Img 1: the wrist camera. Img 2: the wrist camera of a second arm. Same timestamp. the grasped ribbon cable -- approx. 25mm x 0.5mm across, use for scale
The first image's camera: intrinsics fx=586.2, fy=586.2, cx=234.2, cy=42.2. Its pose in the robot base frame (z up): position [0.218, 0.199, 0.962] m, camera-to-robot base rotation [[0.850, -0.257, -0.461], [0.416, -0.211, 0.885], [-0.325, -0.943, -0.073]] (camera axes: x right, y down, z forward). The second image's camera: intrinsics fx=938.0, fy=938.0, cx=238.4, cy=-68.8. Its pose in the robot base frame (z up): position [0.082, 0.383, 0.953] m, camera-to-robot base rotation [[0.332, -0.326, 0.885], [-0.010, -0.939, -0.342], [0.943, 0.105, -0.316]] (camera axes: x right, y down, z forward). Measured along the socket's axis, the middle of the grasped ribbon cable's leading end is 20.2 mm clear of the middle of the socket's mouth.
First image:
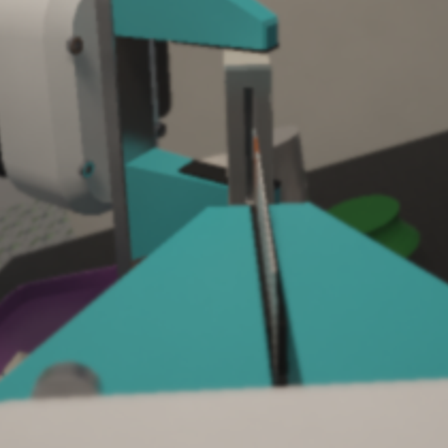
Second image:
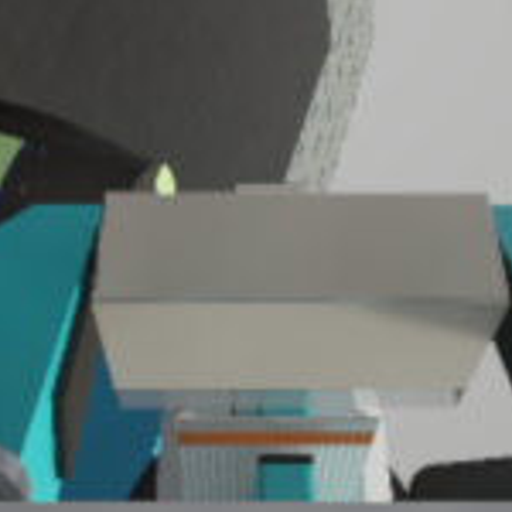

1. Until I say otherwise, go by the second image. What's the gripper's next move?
It's lined up and straight, so push it straight in.

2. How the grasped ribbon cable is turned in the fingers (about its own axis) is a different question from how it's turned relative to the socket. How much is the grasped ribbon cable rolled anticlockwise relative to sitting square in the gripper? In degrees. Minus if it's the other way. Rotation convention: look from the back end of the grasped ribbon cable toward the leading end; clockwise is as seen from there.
0
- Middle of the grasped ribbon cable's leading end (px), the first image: (255, 193)
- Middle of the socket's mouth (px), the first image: (249, 146)
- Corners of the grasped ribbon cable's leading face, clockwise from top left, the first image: (252, 132), (255, 131), (258, 252), (255, 252)
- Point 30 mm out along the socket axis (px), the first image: (259, 220)
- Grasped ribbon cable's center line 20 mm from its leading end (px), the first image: (262, 258)
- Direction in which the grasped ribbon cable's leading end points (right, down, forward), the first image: [-0.02, -0.23, 0.97]
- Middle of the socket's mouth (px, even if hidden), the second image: (286, 357)
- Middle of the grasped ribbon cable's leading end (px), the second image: (277, 418)
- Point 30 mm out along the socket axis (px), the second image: (278, 442)
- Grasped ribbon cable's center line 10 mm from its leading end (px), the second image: (275, 443)
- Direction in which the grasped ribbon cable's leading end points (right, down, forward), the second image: [0.00, -0.70, -0.72]
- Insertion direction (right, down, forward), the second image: [0.00, -0.69, -0.72]
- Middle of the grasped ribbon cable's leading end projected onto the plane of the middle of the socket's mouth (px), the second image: (283, 357)
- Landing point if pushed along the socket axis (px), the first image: (249, 148)
